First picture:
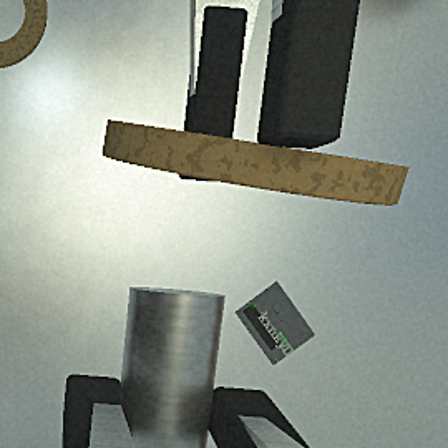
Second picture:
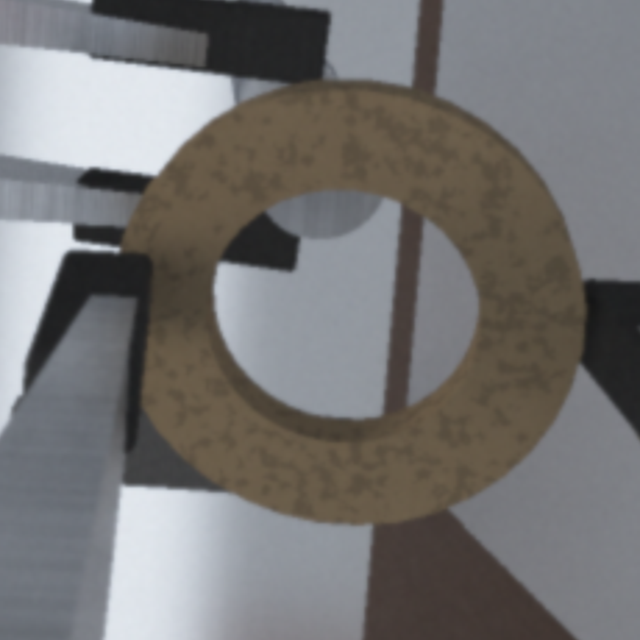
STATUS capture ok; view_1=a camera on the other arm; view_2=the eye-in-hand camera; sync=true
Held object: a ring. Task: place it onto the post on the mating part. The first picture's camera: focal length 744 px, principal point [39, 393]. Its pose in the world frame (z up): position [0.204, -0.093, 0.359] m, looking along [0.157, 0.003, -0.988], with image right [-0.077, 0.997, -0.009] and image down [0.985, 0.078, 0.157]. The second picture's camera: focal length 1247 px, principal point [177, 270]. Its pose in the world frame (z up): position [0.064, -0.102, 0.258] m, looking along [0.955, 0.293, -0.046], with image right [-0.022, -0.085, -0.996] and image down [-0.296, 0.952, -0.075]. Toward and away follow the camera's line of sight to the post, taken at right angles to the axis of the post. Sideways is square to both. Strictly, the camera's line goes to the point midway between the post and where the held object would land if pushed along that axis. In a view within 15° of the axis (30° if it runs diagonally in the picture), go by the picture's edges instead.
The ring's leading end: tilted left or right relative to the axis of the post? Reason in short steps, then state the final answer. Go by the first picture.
Leading end at [243, 177]
10 mm back along its center line: [259, 112]
If it were straight, that would be at [252, 112]
The difference has a component of 6.9 px right
At about 6.53 px/mm, that's 6.9 / 6.53 = 1.1 mm
Its rear end leans asin(1.1 / 10) = 6° that way, so its leading end points left
=> left

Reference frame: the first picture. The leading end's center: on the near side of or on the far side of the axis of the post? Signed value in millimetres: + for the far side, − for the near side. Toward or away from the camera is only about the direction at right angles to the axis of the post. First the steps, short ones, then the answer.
The first picture: leading end at [243, 177], post at [177, 291]
The second picture: leading end at [344, 301], post at [322, 175]
Let g be the gap along the axis, d the offset away from the first picture's camera, and s the offset to the right in the first picture
s ≈ 8.5 mm
In the first picture it looks 19.0 mm out along the axis: 1.0 g + 0.04 d = 19.0
In the second picture it looks -3.1 mm across the axis (right is positive): 0.75 d - 0.66 s = -3.1
Solving: g = 18.9 mm, d = 3.3 mm
=> +3.3

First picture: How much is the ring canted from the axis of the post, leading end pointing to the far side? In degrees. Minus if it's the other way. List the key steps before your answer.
If it were straight, the ring would be seen about 96° from end-on
It's seen about 87° from end-on
Its rear end leans 96 - 87 = 9° to the near side, so its leading end points to the far side
=> +9
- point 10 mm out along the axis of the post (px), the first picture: [184, 229]
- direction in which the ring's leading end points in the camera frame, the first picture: [-0.15, 0.92, 0.36]
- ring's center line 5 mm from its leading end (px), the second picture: [340, 319]
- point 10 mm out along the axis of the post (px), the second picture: [330, 195]
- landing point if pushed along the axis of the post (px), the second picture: [325, 250]
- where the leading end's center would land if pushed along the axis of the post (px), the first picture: [229, 295]
